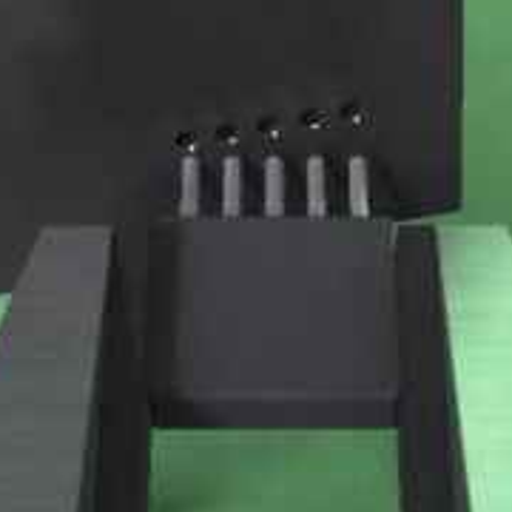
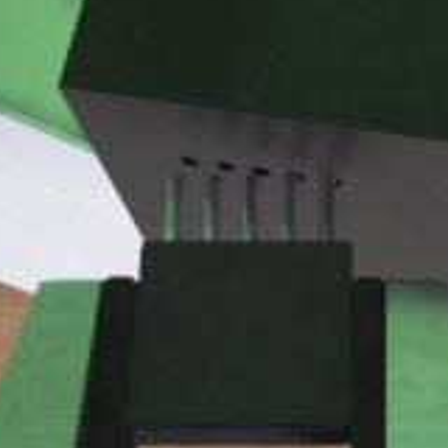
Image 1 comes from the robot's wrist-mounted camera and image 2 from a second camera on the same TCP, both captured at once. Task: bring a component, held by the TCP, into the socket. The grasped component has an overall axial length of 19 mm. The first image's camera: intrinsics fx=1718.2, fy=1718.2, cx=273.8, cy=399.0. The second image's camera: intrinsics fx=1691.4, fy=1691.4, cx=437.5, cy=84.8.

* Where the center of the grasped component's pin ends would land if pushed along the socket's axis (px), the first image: x=270, y=150
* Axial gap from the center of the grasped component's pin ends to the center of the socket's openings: 1 mm
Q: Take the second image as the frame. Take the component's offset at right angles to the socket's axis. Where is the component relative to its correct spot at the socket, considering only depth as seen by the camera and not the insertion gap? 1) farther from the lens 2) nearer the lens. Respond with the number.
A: 2
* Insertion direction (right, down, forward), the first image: [-0.18, -0.73, 0.66]
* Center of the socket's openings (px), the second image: x=259, y=171
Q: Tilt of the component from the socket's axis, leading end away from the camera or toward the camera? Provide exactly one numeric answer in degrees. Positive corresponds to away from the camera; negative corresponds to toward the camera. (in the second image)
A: 9.2
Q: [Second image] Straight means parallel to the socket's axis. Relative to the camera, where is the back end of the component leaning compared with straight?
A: Toward the camera
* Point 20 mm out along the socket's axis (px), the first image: x=335, y=363
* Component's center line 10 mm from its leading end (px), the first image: x=274, y=291
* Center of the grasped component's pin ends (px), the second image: x=252, y=177
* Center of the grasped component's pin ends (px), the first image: x=274, y=162
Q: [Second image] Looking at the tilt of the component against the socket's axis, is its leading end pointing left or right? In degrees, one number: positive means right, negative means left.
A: -9.0
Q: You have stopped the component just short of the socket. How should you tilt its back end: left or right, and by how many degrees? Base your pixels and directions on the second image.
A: Left, 9.0°
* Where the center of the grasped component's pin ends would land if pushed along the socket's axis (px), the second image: x=256, y=161
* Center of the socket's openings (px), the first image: x=269, y=126
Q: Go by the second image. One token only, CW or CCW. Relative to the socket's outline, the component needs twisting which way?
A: CCW
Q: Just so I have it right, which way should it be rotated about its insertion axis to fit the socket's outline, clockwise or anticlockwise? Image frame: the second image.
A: Anticlockwise
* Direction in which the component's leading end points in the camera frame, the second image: [-0.01, -0.84, 0.54]
